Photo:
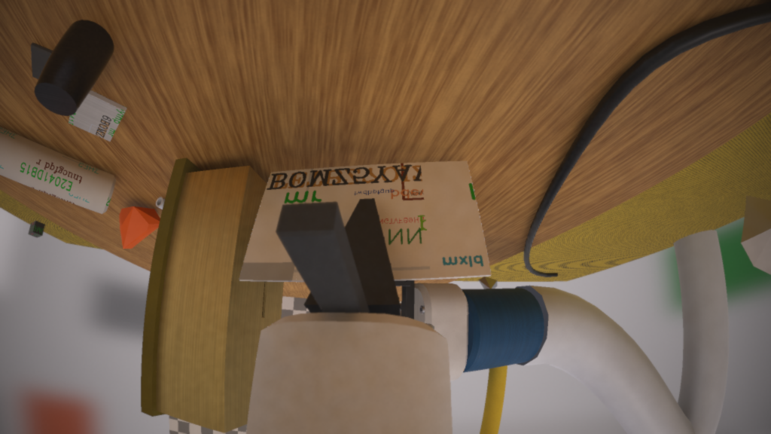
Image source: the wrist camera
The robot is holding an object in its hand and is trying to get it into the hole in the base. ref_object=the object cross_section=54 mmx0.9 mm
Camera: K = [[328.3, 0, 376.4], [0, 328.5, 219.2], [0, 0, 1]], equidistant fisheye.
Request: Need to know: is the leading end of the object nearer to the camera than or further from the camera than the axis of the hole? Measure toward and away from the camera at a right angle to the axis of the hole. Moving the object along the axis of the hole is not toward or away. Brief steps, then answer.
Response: Tip at (255, 220), hole at (268, 258)
Gap along the axis ≈ 6.5 mm
Pushed straight in, it lands at (242, 220)
Its miss has a component of 25.8 px nearer to the camera
Scale that way ≈ 1.07 px/mm
Offset = 25.8 / 1.07 = 24.1 mm
Answer: nearer
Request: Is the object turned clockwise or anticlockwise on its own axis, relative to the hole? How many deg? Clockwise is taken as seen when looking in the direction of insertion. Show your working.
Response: Across its tip, its midline runs from (239, 276) to (270, 175)
Matched to the hole, that would run from (249, 284) to (263, 163)
So it's rolled about 18° clockwise
Answer: 18° clockwise
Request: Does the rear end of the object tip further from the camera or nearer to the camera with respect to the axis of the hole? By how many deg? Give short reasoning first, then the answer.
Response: If it were straight, the object would be seen about 61° from end-on
It's seen about 64° from end-on
Its rear end leans 64 - 61 = 3° further from the camera, so its tip points nearer to the camera
Answer: 3° further
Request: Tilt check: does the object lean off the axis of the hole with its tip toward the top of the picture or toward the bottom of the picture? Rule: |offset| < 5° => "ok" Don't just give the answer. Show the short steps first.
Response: Tip at (255, 220)
50 mm back along its center line: (381, 214)
If it were straight, that would be at (380, 216)
The difference has a component of 2.4 px toward the top of the picture
At about 2.75 px/mm, that's 2.4 / 2.75 = 0.9 mm
Its rear end leans asin(0.9 / 50) = 1° that way, so its tip points toward the bottom of the picture
Answer: ok
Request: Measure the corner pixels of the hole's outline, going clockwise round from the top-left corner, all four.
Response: (274, 206), (275, 207), (264, 314), (262, 313)
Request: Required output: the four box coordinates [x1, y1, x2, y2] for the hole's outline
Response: [262, 206, 275, 314]
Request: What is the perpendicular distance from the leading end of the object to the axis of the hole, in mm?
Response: 29.2
